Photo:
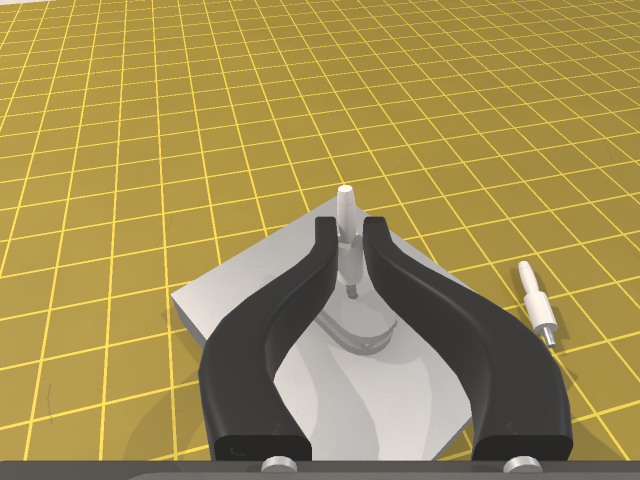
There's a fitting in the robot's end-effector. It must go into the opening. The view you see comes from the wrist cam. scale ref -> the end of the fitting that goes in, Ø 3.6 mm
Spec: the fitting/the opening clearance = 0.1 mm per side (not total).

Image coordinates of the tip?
(351, 293)
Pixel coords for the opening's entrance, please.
(353, 295)
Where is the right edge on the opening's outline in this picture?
(358, 295)
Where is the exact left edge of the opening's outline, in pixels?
(347, 294)
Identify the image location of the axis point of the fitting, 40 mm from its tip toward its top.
(346, 201)
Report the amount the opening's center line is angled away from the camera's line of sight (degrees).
36 degrees
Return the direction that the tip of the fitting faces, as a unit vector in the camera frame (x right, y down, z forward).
[0.10, 0.79, 0.61]
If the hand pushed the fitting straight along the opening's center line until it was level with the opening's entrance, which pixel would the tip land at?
(351, 297)
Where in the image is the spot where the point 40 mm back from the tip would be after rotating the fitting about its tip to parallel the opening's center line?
(360, 214)
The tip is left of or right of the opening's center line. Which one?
Left
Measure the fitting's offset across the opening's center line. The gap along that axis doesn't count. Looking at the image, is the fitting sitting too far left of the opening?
Yes
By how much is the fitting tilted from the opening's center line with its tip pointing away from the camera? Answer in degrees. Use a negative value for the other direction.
-9
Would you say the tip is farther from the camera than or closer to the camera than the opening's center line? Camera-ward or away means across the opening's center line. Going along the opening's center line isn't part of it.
Closer
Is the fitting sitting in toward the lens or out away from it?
in
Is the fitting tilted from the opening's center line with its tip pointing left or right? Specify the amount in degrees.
Right, 7 degrees
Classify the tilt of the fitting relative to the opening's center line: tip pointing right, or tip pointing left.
Right
